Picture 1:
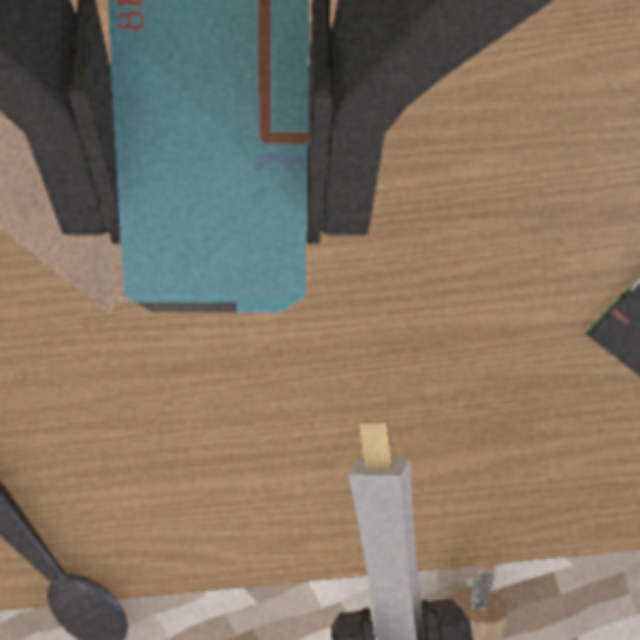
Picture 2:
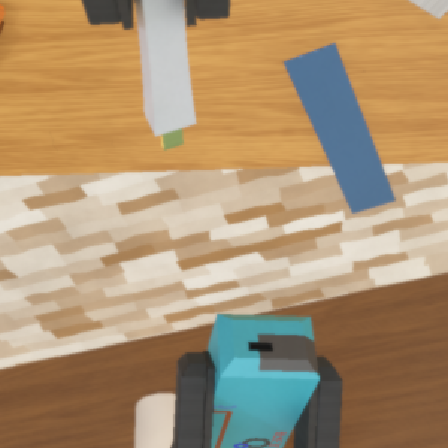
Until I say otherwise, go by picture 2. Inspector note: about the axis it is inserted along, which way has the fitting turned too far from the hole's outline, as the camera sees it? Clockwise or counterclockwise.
counterclockwise
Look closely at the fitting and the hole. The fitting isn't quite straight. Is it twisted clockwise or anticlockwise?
anticlockwise
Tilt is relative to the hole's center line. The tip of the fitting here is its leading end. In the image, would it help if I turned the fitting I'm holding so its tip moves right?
No
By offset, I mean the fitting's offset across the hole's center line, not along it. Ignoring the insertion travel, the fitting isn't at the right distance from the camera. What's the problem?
It's too far from the camera.
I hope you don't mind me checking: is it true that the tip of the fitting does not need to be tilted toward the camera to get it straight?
No
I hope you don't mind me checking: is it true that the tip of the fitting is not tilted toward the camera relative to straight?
Yes
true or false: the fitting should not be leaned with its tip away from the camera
true
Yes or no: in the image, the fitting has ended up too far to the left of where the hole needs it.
Yes
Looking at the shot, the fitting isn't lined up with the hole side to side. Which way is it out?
Left
